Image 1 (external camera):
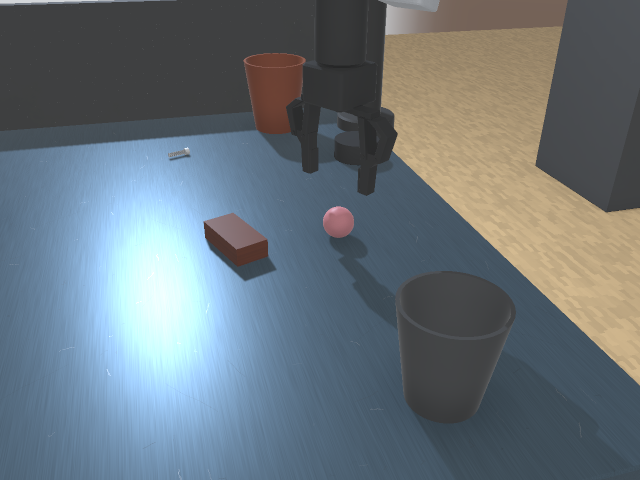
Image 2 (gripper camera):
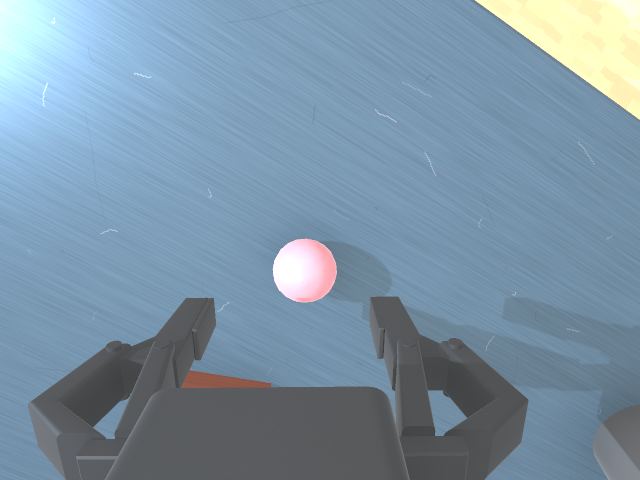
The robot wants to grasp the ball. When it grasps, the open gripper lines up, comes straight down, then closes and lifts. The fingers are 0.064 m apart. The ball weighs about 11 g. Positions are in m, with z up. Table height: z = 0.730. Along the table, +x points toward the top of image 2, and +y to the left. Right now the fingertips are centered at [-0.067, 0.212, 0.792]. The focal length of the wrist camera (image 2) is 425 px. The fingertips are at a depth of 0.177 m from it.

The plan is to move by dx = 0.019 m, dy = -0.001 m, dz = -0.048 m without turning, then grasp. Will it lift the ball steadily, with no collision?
No.

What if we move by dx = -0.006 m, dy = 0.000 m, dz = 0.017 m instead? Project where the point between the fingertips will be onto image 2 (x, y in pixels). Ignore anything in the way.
[290, 345]

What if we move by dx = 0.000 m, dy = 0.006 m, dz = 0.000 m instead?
[278, 311]

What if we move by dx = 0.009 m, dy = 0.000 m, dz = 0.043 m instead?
[285, 348]

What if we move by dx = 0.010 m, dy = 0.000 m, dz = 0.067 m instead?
[278, 398]

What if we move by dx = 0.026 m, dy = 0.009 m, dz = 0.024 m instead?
[260, 275]

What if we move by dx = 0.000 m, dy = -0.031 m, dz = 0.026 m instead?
[374, 344]

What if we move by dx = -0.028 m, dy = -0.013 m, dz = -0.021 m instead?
[323, 342]

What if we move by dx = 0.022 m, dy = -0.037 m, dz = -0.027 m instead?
[375, 240]
